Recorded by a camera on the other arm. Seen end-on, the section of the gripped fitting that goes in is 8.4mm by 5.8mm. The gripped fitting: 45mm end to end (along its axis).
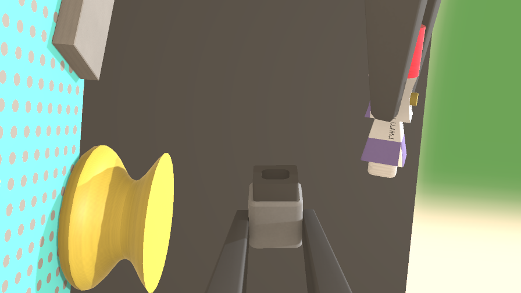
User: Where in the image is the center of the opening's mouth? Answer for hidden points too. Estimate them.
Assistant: (275, 174)

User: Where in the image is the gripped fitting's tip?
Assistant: (382, 172)

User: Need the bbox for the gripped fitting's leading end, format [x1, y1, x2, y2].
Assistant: [368, 166, 395, 177]

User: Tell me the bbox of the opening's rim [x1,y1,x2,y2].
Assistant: [261, 169, 289, 179]

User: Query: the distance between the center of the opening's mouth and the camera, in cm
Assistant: 14.7 cm

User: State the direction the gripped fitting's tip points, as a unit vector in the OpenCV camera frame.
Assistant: [0.01, 0.89, 0.46]

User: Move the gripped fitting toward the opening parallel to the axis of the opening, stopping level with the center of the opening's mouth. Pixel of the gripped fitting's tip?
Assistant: (381, 174)

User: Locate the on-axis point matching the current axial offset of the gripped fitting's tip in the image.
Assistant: (275, 171)

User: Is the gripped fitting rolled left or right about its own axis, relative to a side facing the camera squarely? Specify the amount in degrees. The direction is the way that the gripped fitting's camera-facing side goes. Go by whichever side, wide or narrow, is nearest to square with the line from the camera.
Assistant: 6° left

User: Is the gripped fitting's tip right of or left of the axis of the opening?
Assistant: Right

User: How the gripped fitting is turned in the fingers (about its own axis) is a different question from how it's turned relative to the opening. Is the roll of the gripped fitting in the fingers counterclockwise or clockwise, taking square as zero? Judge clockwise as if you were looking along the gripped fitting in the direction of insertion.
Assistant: Counterclockwise

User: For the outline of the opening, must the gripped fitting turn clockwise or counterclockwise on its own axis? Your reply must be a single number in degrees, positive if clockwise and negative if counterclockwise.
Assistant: -21
